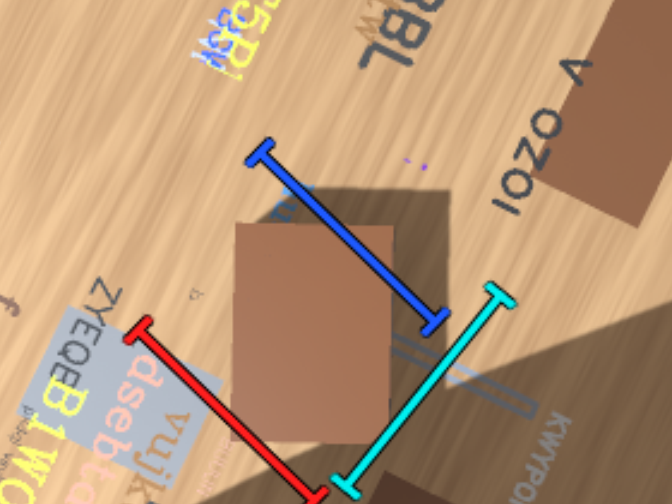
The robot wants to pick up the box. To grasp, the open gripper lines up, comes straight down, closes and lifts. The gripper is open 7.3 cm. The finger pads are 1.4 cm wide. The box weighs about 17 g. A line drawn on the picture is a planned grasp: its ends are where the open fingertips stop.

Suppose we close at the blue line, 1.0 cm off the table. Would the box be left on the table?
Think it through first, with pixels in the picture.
Open fingertips: (259, 152) and (435, 322)
Way in: clear.
The fingers overlap it by 1.3 cm from their tips.
They meet a corner or a slope.
That's too steep for friction to hold.
Answer: Yes.
